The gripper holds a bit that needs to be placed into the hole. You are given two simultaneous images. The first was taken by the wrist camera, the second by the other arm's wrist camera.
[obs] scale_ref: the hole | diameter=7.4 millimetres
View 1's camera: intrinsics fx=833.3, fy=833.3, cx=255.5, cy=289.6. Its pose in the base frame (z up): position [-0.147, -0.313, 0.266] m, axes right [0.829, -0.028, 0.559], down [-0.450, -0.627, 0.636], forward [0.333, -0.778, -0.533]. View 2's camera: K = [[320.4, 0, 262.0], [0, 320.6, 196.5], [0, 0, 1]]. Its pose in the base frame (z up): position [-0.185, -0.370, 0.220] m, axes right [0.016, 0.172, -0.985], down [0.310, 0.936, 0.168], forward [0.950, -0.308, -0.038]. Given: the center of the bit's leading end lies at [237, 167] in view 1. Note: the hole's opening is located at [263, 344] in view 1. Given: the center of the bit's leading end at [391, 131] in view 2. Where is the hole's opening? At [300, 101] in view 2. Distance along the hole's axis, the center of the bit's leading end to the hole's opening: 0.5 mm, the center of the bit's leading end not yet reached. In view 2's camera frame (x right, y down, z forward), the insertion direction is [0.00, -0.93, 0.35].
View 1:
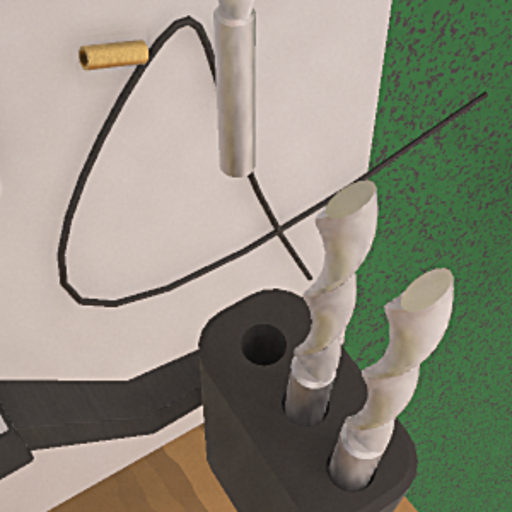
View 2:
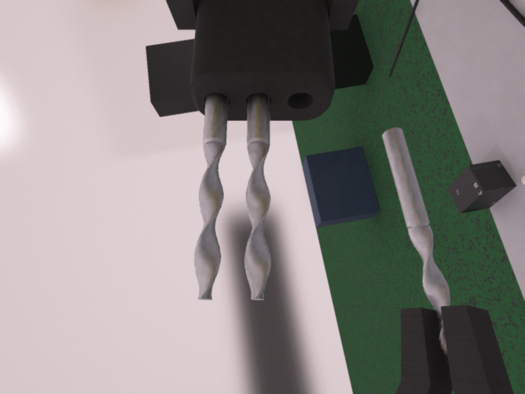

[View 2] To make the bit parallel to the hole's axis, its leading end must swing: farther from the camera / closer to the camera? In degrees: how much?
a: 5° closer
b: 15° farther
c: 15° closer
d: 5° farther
d
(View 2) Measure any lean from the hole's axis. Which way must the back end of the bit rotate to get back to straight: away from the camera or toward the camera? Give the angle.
Toward the camera, 5°
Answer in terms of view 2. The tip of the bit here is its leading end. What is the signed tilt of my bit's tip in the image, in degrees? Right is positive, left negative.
-6°
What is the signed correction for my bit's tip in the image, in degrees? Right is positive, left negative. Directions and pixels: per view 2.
6°
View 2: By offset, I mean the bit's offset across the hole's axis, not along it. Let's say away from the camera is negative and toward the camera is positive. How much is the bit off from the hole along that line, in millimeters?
-24.0 mm
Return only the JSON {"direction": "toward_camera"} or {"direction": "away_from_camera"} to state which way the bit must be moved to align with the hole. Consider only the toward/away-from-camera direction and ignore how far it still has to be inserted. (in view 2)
{"direction": "toward_camera"}
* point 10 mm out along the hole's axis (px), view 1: [266, 315]
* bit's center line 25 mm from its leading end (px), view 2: [412, 203]
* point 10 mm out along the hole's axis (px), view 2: [301, 131]
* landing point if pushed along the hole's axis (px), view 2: [391, 130]
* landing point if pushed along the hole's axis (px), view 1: [237, 169]
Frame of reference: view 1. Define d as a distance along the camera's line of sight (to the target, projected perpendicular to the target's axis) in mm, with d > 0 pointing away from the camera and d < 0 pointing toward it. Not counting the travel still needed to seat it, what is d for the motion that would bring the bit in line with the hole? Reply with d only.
-34.7
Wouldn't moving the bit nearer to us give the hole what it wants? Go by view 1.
Yes
